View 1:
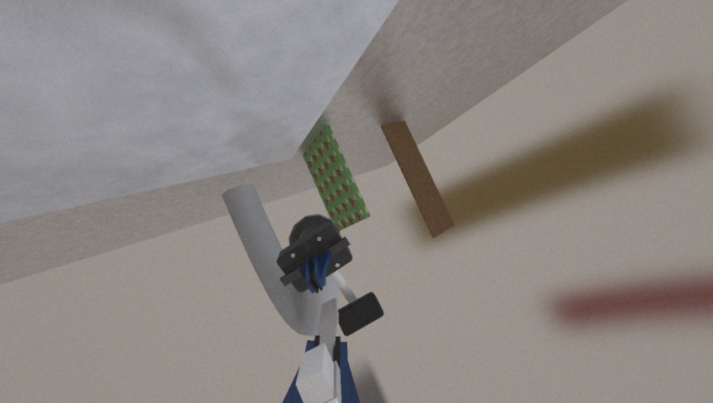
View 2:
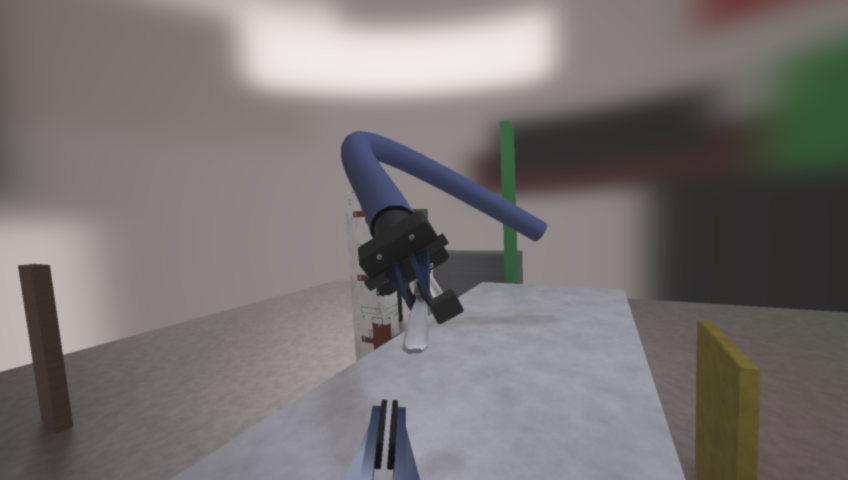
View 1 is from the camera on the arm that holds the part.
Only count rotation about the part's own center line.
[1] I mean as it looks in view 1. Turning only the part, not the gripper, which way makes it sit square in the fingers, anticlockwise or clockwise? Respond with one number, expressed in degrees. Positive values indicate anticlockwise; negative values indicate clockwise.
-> -29
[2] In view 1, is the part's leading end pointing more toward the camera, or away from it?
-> Away
